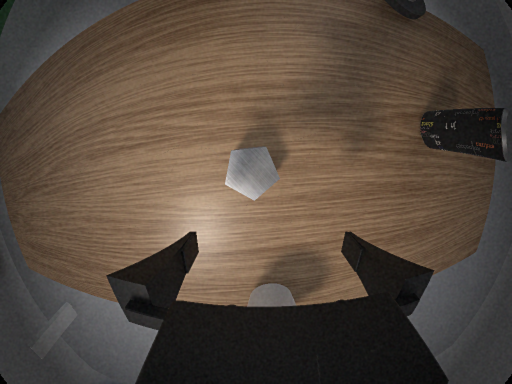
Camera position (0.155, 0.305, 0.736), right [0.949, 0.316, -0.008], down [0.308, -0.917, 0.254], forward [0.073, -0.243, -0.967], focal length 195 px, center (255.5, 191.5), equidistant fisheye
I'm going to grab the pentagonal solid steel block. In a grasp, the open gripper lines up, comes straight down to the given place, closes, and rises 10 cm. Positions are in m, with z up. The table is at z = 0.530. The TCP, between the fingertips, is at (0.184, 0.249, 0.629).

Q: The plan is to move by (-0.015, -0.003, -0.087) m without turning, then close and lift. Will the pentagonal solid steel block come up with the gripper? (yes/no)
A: no
